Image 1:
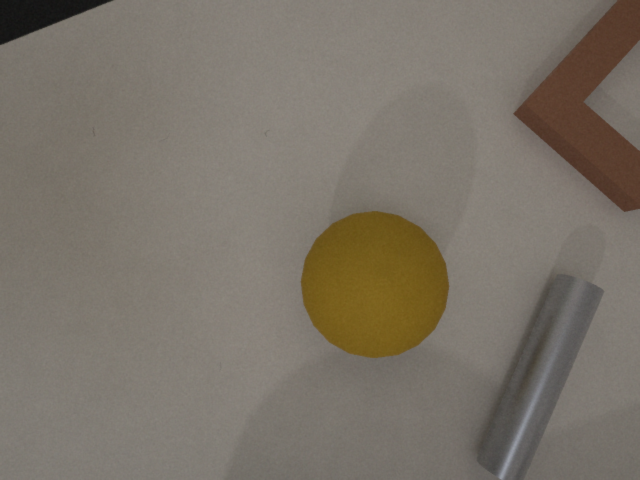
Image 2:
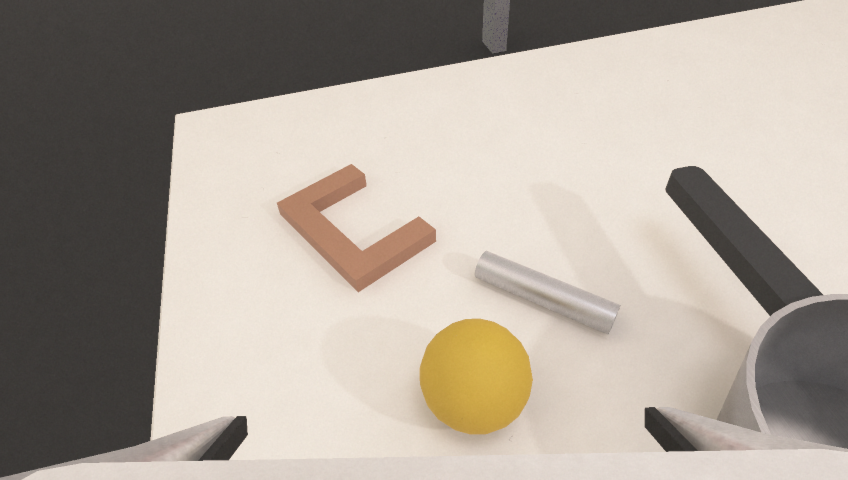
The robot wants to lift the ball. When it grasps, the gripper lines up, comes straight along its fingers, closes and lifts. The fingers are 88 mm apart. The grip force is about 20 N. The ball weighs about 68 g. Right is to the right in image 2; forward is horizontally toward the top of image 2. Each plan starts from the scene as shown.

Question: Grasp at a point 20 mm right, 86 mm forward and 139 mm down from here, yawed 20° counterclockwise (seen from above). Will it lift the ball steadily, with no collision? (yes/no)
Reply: yes

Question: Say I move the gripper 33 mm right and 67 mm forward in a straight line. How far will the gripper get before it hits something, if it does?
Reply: All the way

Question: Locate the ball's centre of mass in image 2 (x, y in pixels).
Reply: (475, 375)

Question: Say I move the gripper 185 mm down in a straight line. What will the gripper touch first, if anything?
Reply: The table
